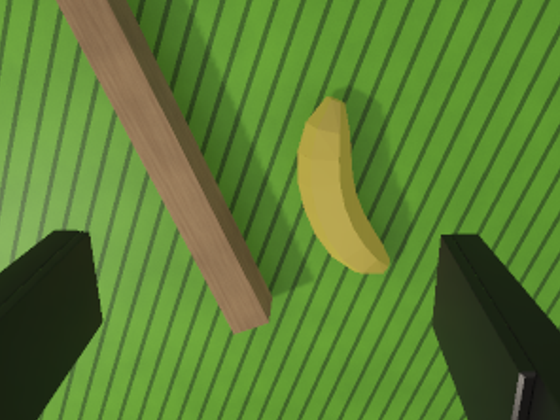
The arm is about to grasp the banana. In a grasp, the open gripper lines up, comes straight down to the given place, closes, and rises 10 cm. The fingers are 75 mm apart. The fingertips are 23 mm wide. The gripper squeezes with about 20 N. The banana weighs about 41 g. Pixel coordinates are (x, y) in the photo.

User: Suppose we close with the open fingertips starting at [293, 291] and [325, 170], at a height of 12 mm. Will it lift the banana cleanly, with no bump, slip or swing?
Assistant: No
